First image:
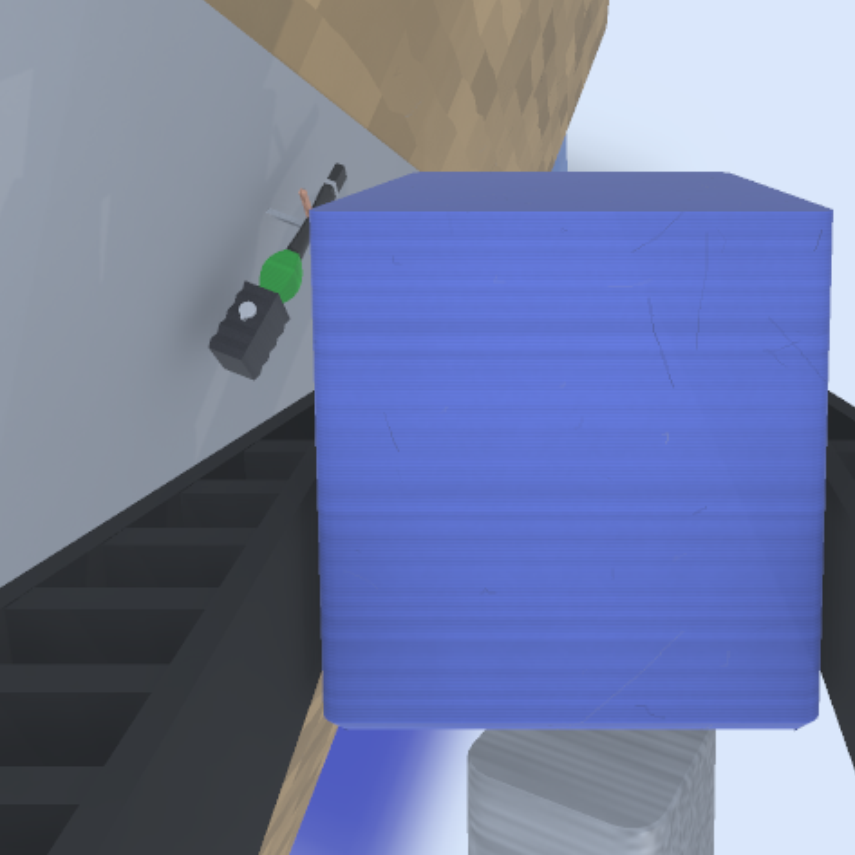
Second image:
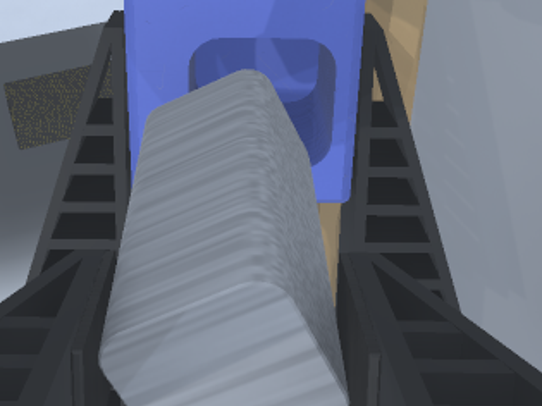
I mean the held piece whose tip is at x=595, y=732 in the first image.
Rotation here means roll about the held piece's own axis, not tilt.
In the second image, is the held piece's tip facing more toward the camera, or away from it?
Away

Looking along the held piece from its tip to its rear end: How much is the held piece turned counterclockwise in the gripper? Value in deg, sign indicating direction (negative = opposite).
-26.9

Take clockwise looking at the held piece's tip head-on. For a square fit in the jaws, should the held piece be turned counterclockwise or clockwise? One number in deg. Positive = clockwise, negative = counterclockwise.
-26.9
